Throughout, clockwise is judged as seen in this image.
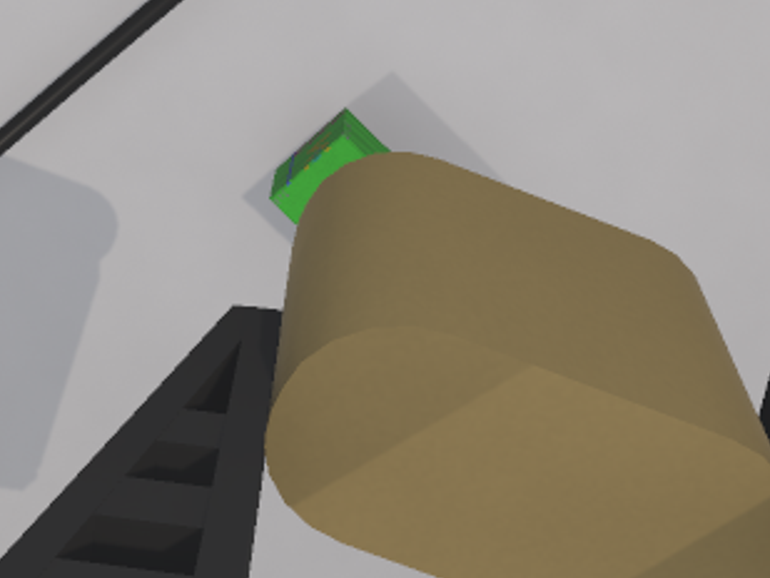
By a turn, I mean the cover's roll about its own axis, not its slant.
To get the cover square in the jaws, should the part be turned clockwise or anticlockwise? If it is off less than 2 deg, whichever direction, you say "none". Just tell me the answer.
Anticlockwise
